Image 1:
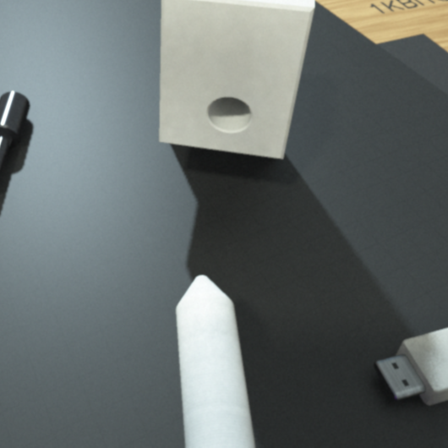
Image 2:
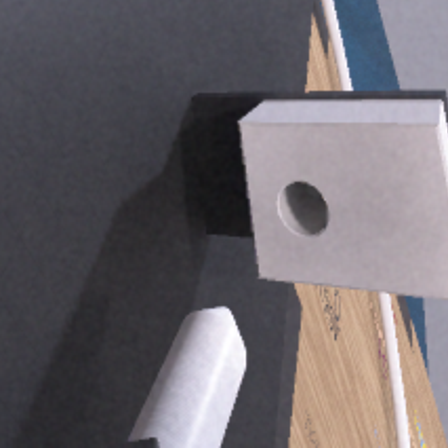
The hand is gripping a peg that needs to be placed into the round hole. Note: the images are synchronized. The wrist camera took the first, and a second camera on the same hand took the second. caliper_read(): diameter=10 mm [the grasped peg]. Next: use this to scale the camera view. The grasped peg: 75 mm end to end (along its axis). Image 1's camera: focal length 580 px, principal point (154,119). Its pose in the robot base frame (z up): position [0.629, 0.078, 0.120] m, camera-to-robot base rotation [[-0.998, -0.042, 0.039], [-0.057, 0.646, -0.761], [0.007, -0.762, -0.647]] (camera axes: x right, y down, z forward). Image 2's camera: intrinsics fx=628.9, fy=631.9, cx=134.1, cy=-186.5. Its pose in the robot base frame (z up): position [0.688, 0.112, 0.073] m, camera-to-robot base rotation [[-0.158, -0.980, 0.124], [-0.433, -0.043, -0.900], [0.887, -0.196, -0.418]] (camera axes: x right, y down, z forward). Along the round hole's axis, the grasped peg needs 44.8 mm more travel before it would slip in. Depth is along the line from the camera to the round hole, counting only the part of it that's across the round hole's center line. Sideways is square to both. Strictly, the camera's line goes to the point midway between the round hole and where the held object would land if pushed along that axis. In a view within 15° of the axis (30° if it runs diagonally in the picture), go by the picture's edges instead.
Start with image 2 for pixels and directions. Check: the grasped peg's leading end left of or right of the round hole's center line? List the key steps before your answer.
Tip at (225,314), round hole at (302,209)
Gap along the axis ≈ 44.8 mm
Pushed straight in, it lands at (293,206)
Its miss has a component of 9.6 px left
Scale that way ≈ 5.42 px/mm
Offset = 9.6 / 5.42 = 1.8 mm
Answer: left
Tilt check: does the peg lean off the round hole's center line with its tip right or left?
left
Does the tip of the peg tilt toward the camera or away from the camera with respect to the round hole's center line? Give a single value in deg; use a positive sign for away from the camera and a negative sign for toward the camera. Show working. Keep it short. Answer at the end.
If it were straight, the peg would be seen about 33° from end-on
It's seen about 44° from end-on
Its back end leans 44 - 33 = 11° away from the camera, so its tip points toward the camera
Answer: -11
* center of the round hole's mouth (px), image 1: (229,115)
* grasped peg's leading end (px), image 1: (201,279)
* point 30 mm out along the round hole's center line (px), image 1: (214,210)
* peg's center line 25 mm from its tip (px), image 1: (217,425)
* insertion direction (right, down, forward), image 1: [0.19, -0.63, 0.75]
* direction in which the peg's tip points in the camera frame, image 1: [-0.03, -0.66, 0.75]
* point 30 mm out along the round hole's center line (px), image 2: (264,273)
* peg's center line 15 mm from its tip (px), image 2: (190,402)
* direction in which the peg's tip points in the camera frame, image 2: [0.43, -0.05, 0.90]
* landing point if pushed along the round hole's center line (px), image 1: (226,121)
